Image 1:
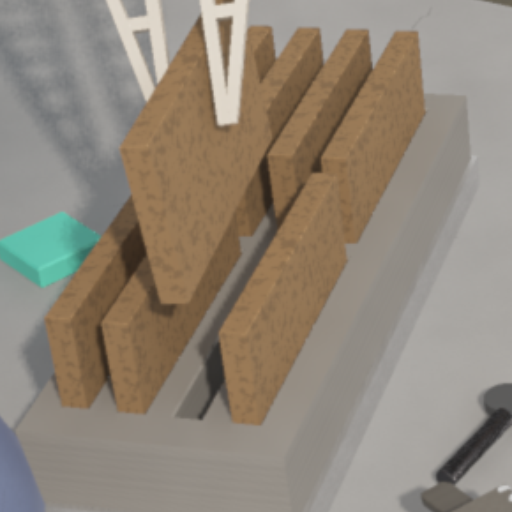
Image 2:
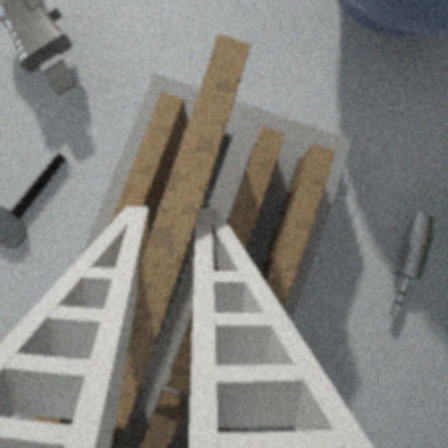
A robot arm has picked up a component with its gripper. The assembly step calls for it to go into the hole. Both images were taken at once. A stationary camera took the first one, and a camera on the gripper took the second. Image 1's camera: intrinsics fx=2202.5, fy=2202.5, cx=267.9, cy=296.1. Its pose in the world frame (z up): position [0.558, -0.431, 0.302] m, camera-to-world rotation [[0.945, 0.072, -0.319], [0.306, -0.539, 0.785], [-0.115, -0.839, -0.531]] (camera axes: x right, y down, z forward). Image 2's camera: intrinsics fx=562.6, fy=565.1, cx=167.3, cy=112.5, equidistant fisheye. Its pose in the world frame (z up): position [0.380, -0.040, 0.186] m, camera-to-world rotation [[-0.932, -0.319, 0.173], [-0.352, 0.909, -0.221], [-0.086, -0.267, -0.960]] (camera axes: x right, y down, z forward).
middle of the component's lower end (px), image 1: [219, 217]
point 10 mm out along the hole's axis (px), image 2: [178, 243]
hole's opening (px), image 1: [237, 330]
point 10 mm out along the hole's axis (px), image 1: [231, 294]
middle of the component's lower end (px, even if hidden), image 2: [173, 239]
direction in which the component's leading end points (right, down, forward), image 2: [0.01, 0.28, 0.96]
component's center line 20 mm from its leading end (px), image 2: [173, 233]
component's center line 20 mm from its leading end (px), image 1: [200, 139]

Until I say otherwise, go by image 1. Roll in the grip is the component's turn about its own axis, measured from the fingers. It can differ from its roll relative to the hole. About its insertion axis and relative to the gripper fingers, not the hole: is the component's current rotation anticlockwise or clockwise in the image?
clockwise

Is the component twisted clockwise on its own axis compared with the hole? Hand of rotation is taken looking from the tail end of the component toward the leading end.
no

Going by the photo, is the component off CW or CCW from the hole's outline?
It's off 2° CCW.
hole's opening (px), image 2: [181, 244]

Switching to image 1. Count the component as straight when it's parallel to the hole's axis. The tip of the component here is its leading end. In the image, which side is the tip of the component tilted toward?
Right
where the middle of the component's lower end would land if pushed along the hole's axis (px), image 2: [181, 244]
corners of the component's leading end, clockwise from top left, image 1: [247, 139], [272, 138], [188, 304], [161, 304]
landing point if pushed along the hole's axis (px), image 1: [236, 330]
